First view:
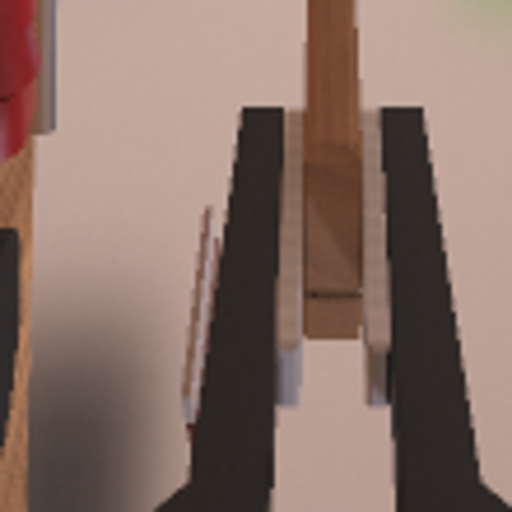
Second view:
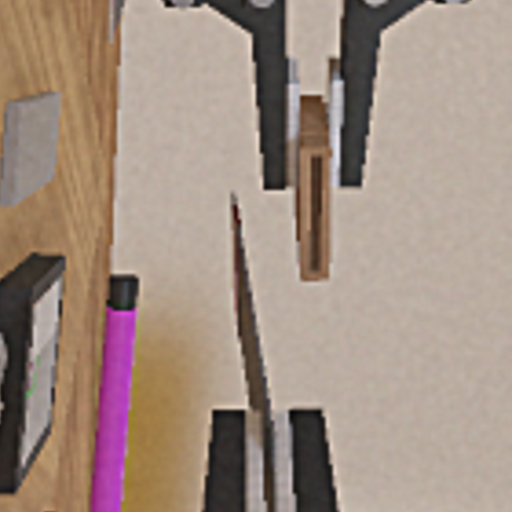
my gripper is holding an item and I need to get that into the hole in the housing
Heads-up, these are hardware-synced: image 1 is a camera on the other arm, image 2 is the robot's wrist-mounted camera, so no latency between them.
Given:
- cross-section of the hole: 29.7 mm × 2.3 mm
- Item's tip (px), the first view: (198, 292)
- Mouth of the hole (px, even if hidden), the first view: (331, 225)
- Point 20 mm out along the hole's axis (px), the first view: (331, 359)
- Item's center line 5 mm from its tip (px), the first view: (203, 323)
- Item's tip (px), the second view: (234, 248)
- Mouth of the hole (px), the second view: (315, 216)
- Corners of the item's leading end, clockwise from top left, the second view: (230, 192), (235, 191), (238, 301), (233, 301)
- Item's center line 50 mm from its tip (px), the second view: (268, 464)
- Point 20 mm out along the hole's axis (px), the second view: (322, 277)
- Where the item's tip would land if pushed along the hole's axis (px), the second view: (235, 218)
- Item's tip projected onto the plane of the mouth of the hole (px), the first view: (196, 224)
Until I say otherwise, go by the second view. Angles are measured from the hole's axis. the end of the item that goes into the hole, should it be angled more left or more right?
right
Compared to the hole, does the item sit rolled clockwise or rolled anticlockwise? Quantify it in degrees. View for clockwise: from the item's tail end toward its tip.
0.0°
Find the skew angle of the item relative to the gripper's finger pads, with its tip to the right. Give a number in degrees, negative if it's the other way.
-6.7
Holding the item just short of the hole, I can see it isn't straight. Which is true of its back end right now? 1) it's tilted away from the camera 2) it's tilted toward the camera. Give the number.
1
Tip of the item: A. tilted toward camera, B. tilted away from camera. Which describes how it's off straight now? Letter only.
A
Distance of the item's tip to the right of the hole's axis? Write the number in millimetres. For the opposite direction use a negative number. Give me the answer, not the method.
-17.1
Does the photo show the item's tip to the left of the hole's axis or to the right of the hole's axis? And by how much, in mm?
Left, 17.1 mm
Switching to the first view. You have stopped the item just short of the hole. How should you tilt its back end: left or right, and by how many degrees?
Left, 6.9°
